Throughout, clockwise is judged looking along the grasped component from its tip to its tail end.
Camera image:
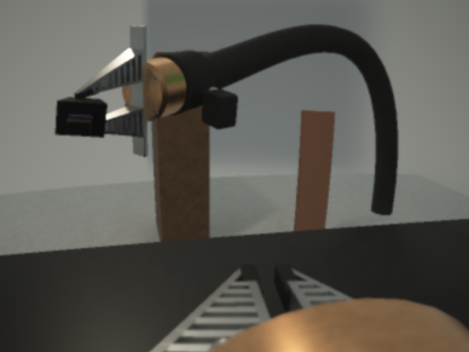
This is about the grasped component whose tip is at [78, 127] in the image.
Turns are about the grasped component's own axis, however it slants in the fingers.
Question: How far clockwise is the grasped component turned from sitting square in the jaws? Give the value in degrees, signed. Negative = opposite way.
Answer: 9
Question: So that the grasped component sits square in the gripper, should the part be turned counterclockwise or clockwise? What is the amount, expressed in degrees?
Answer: Counterclockwise, 9 degrees
